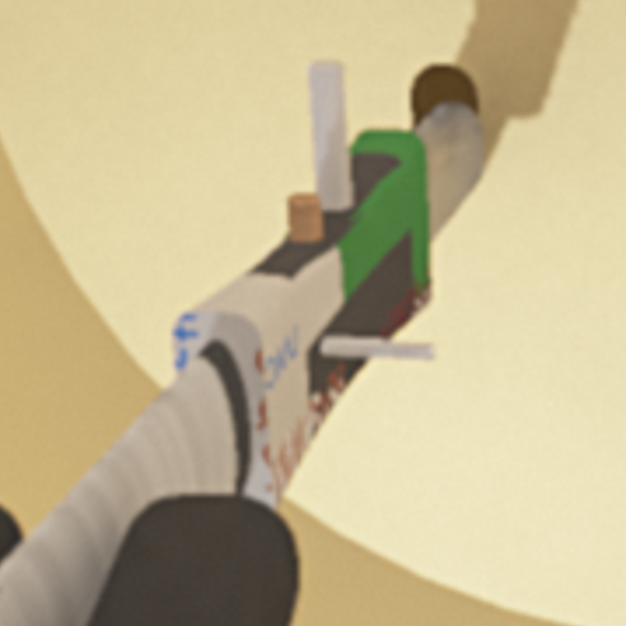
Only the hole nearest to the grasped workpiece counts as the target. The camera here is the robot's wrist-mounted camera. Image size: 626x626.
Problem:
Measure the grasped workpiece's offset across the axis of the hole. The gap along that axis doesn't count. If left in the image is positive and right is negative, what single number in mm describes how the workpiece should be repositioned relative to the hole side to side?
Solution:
+0.7 mm
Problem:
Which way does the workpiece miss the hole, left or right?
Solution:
right
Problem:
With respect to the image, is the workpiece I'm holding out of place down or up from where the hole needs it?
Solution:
down
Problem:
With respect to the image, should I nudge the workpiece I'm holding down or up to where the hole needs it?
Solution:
up
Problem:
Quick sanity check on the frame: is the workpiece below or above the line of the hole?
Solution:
Below
